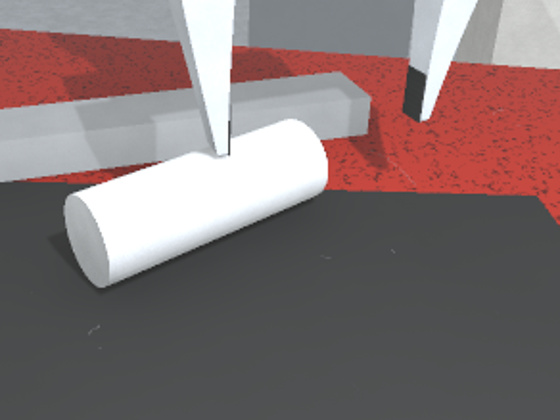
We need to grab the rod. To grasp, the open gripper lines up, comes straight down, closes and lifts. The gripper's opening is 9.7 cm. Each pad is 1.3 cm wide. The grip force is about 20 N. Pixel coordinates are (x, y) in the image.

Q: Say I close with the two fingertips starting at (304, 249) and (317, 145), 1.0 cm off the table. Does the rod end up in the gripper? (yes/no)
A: no
